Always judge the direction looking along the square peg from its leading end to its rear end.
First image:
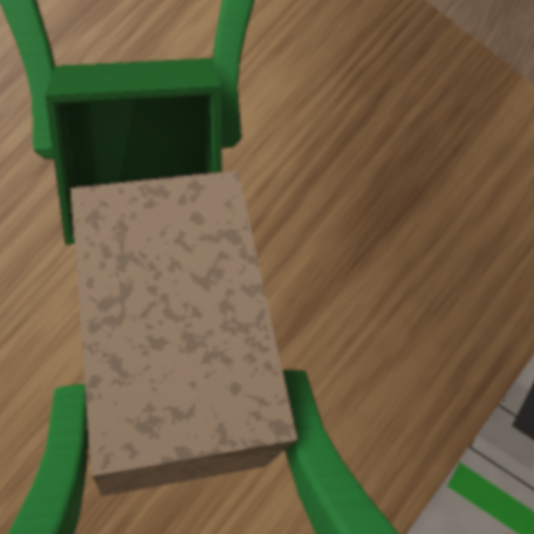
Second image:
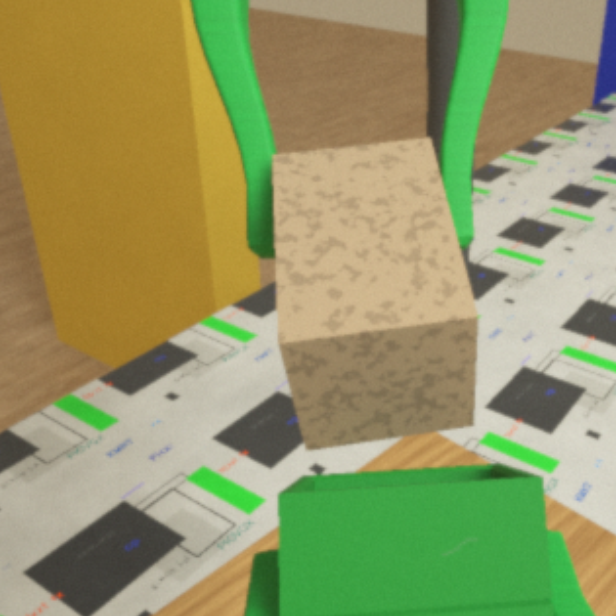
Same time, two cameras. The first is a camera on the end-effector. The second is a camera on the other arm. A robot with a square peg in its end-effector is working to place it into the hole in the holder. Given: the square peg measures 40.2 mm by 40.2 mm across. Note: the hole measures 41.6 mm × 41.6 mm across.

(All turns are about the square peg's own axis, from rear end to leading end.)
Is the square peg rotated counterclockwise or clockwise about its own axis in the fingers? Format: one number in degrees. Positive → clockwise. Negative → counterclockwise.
-2
